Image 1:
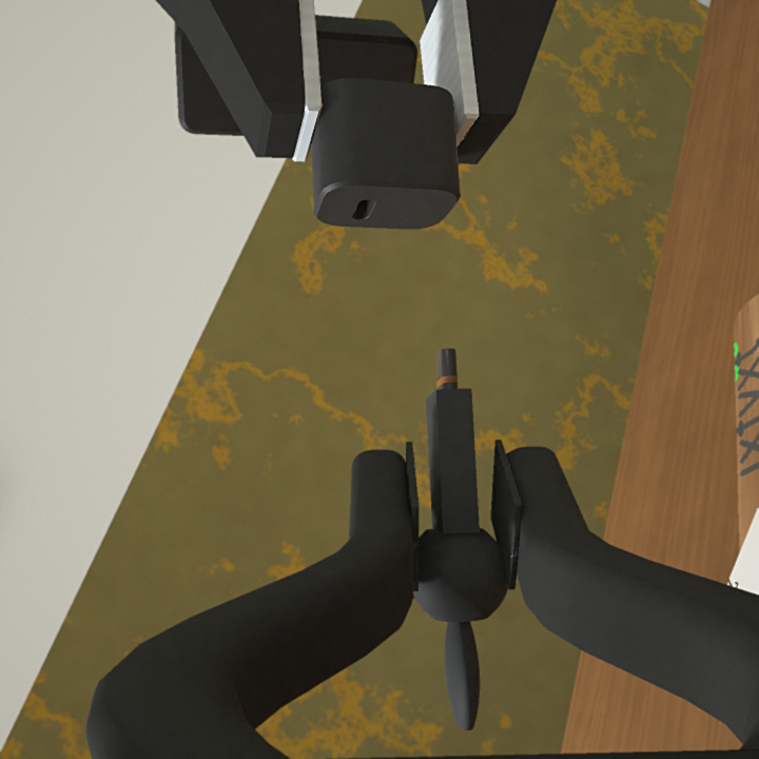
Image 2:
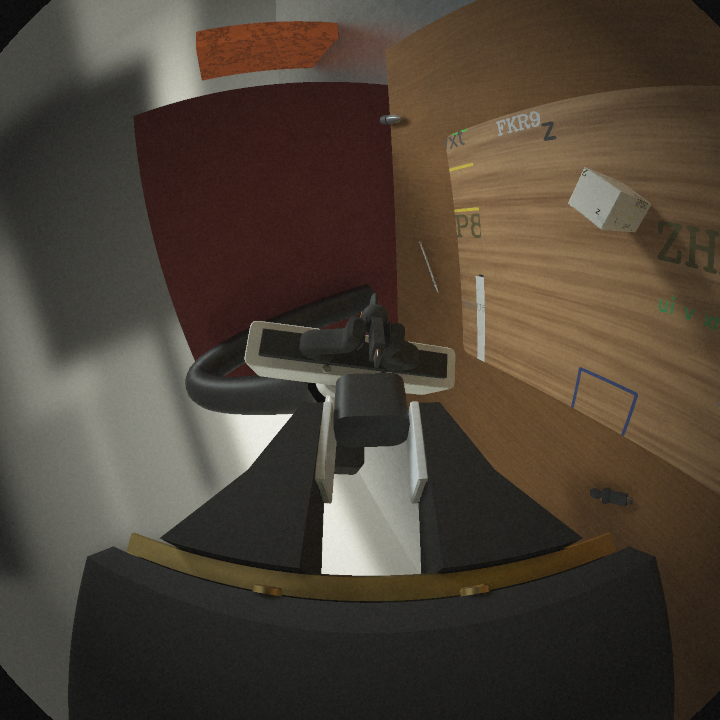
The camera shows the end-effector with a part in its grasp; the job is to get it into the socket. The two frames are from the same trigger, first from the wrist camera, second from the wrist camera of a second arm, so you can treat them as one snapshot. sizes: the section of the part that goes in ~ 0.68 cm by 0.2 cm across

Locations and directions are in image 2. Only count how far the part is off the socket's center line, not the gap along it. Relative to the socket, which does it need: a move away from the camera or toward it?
toward
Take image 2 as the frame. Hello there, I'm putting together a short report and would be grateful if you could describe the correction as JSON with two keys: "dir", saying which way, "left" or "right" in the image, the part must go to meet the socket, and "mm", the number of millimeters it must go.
{"dir": "left", "mm": 6.8}
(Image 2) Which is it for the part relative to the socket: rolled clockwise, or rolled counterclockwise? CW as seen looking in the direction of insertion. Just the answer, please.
counterclockwise
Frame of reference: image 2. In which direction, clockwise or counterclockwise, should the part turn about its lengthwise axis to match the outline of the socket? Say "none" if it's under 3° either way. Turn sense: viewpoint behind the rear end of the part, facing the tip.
clockwise
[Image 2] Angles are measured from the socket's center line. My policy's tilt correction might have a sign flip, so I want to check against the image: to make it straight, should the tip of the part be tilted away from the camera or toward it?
The tip should be tilted toward the camera.
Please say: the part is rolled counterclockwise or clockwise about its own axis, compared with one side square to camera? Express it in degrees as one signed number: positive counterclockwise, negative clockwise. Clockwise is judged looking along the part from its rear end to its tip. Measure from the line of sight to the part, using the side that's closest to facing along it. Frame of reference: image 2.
14
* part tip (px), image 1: [445, 352]
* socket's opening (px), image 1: [364, 209]
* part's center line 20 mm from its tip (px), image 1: [453, 508]
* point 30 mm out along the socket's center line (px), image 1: [373, 408]
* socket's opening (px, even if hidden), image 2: [359, 388]
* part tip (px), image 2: [377, 362]
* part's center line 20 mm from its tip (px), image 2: [375, 330]
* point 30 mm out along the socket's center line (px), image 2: [359, 330]
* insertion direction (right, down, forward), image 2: [0.03, 0.68, -0.73]
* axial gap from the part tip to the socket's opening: 24.6 mm
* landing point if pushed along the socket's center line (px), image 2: [381, 411]
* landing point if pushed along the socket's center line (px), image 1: [433, 176]
